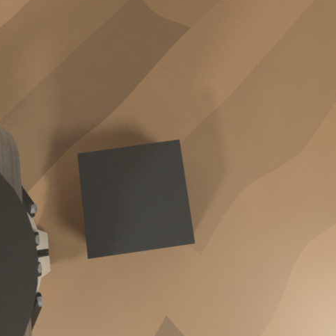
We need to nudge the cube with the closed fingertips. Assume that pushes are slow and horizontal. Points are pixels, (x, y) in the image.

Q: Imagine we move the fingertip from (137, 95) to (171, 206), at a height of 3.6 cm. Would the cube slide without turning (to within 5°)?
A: No
